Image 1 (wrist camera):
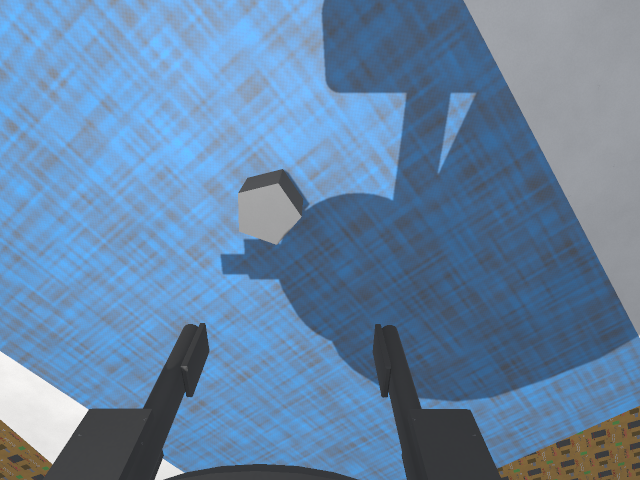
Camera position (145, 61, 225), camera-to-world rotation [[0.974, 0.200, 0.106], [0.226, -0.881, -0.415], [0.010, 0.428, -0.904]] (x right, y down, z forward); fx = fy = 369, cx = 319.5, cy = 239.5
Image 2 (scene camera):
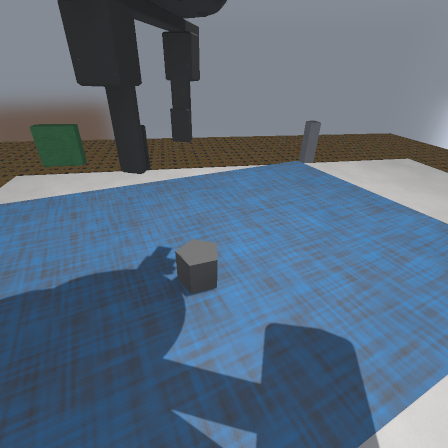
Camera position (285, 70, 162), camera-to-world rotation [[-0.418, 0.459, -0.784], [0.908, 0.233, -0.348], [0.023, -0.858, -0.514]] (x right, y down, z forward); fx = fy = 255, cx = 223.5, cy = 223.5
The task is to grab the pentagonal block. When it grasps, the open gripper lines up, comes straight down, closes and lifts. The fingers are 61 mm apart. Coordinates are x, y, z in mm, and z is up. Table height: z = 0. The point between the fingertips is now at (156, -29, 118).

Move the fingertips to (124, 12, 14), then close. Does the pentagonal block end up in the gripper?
No

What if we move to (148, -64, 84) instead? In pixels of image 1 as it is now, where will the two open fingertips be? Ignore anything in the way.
(202, 343) and (327, 344)

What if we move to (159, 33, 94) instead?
(250, 159) and (420, 161)

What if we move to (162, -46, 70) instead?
(241, 302) and (361, 302)

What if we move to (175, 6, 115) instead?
(277, 260) and (455, 262)
